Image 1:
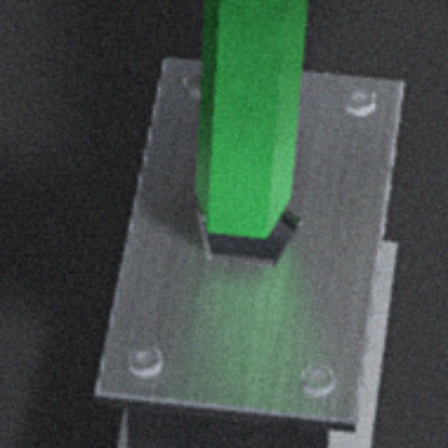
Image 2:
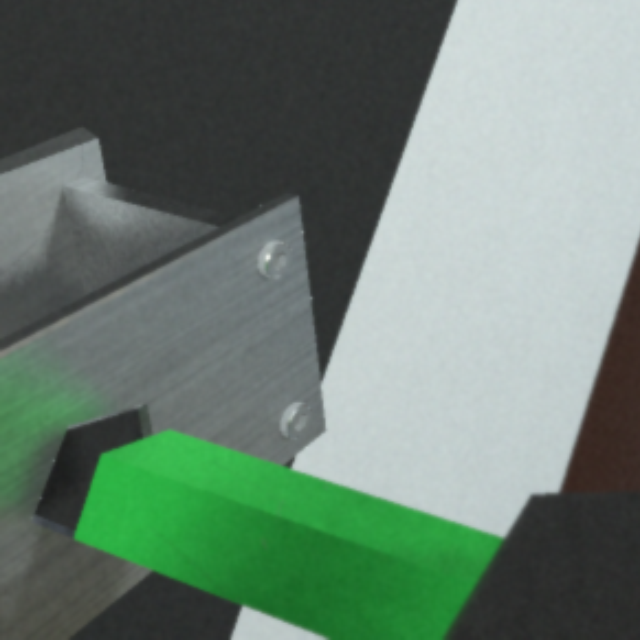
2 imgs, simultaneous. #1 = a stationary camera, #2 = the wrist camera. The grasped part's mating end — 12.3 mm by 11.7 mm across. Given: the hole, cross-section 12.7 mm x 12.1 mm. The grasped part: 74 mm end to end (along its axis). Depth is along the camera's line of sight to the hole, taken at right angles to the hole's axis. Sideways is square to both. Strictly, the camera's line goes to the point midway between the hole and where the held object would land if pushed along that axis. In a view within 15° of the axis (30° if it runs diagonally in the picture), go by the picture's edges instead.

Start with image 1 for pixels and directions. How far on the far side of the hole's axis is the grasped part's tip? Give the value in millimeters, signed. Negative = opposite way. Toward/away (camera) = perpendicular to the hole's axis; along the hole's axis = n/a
0.2
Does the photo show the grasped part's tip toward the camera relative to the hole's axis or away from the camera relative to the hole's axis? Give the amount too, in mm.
away, 0.2 mm
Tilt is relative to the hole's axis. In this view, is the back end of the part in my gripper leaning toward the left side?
No
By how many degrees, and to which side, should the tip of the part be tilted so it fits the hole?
2° to the right
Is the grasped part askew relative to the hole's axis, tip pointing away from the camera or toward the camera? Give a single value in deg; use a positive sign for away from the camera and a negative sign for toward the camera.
0
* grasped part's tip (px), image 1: (241,206)
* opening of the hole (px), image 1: (247,228)
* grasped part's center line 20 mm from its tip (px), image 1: (248,97)
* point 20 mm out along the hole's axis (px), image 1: (249,120)
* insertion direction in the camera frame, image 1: [0.00, 0.57, 0.82]
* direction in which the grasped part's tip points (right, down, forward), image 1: [-0.04, 0.57, 0.82]
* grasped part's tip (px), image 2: (130,492)
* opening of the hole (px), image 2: (102,473)
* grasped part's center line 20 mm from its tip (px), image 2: (289,549)
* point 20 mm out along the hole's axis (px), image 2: (257,535)
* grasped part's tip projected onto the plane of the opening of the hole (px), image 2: (102,481)
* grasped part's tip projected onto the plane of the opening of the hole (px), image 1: (241,226)
